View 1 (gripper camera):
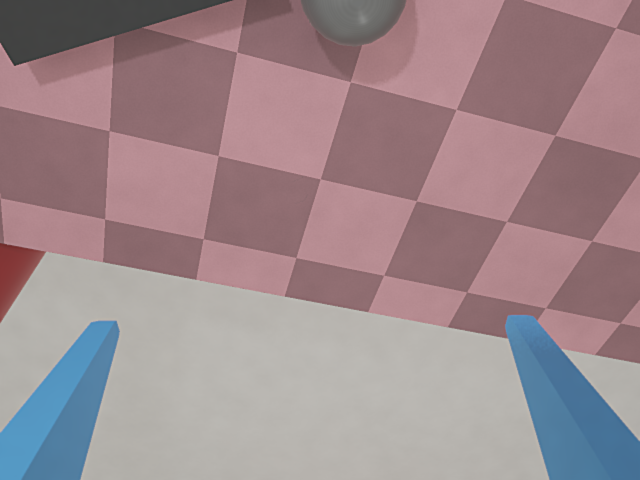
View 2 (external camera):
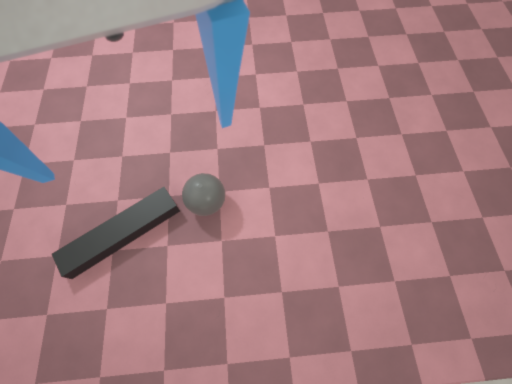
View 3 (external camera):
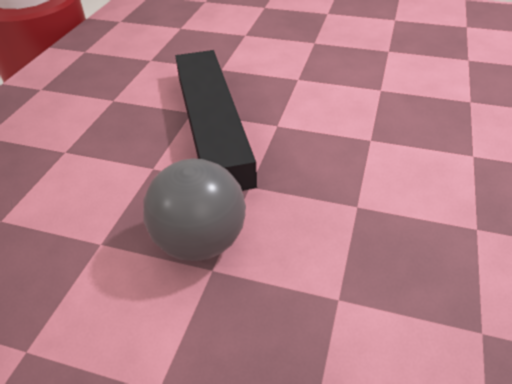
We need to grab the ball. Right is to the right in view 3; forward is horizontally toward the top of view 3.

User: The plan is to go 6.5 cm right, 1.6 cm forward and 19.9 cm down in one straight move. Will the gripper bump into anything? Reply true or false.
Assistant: true
